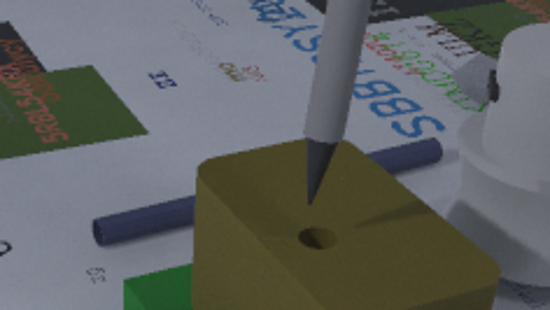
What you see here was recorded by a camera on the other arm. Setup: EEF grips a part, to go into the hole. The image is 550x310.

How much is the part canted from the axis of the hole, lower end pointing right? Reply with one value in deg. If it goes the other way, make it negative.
-4
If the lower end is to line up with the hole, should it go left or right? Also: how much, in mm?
Right, 3 mm
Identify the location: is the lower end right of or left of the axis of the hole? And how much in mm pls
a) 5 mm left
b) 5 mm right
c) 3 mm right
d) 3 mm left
d
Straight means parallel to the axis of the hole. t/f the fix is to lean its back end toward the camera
true
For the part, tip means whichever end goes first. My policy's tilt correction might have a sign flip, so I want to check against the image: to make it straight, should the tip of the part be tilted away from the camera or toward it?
The tip should be tilted away from the camera.
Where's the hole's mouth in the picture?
[317, 238]
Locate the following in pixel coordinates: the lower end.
[309, 204]
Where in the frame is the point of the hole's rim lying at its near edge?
[316, 248]
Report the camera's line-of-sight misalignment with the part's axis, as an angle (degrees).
67°
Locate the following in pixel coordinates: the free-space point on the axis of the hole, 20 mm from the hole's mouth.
[328, 157]
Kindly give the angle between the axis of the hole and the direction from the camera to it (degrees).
58°
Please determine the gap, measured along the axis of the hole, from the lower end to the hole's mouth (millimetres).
9 mm
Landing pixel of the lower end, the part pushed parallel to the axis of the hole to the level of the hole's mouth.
[305, 239]
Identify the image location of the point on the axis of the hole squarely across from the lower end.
[322, 203]
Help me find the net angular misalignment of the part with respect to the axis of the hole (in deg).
8°
